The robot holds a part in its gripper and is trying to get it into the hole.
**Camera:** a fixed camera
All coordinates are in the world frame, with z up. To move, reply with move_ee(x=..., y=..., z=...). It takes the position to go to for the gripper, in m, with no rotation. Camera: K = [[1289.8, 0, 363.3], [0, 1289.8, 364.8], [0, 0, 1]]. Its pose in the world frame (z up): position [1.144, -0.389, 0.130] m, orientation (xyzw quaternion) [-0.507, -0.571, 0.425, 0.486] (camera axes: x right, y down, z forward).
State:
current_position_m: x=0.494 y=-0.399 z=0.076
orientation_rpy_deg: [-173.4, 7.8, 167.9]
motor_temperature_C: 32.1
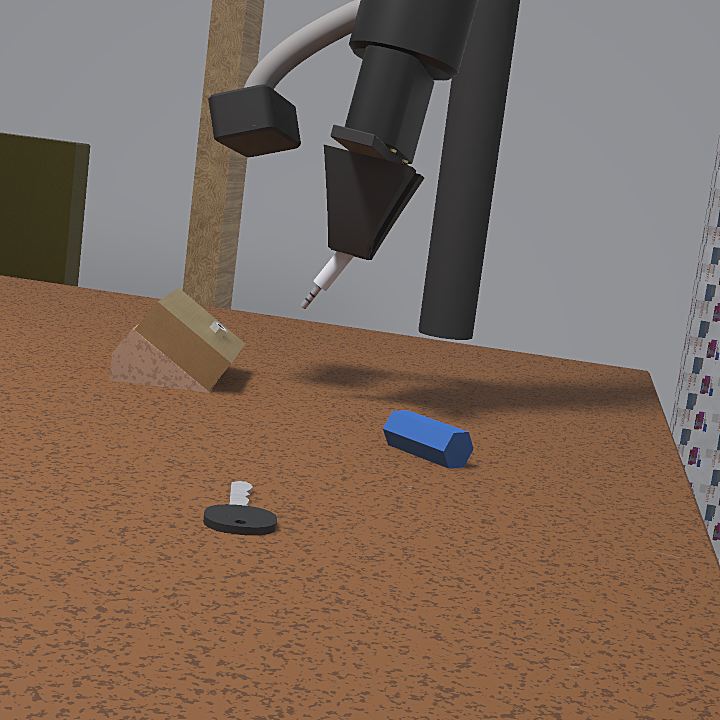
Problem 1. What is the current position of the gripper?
x=0.494 y=-0.399 z=0.076
